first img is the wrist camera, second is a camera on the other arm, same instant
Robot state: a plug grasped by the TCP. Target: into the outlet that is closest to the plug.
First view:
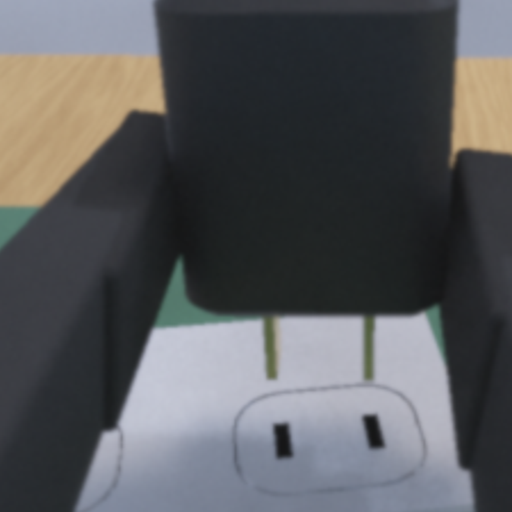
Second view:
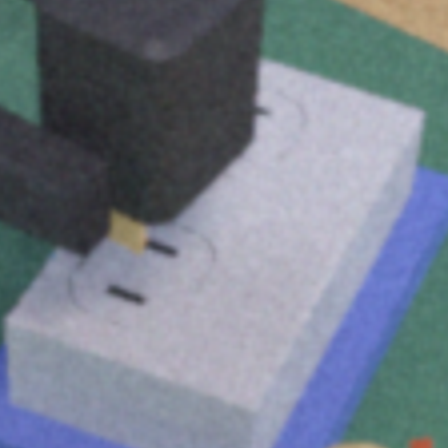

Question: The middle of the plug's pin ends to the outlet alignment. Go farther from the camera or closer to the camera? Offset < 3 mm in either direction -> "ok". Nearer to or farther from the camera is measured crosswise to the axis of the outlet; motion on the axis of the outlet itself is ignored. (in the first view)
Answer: ok
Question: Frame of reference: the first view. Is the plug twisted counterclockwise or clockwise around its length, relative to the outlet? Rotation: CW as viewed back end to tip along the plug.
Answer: Clockwise
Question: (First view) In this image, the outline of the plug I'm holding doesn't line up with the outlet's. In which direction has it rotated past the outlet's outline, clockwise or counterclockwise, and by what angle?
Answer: Clockwise, 9°.
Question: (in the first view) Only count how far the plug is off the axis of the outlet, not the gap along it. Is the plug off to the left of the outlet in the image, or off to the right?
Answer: It's off to the left.
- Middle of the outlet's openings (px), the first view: (328, 435)
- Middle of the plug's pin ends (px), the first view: (321, 367)
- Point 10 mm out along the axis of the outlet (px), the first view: (327, 378)
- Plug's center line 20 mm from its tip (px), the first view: (317, 238)
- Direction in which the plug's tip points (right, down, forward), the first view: [0.02, 0.88, 0.47]
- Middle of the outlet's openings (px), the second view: (142, 271)
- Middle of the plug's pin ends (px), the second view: (148, 224)
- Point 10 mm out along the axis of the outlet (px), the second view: (143, 231)
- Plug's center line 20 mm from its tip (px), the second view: (150, 138)
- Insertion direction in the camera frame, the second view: [-0.12, 0.71, 0.69]
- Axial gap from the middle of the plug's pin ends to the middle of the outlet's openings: 11 mm
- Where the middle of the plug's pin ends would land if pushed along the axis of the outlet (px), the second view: (148, 269)
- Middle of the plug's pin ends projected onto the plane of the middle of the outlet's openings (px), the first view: (323, 432)
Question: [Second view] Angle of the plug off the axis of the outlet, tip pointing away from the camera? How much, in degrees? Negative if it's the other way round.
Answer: 0
